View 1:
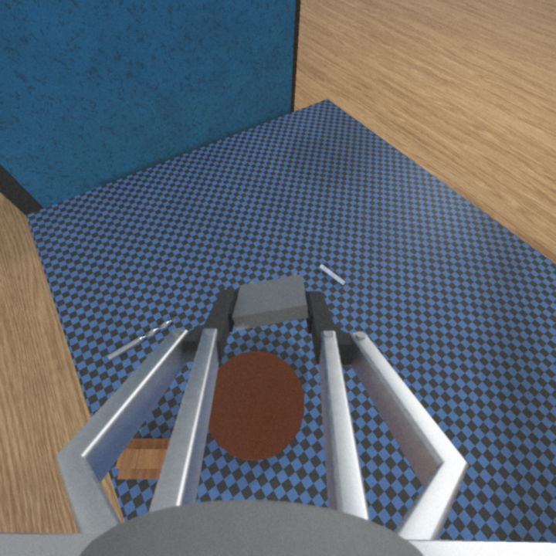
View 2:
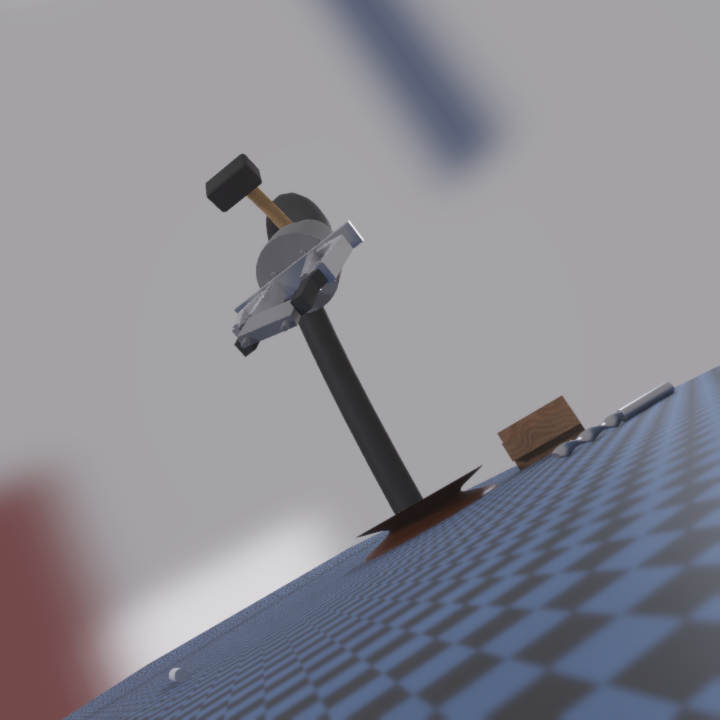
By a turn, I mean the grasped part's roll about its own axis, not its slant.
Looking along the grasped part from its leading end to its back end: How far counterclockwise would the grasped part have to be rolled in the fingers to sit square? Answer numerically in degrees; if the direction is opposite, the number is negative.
13
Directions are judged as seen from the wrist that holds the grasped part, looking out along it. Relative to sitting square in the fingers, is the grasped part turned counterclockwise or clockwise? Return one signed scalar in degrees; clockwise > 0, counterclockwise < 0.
-13
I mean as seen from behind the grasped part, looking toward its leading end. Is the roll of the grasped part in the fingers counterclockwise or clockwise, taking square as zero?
Counterclockwise
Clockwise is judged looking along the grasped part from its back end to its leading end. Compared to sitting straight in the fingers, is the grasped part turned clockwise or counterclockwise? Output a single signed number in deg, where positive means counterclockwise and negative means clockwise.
13
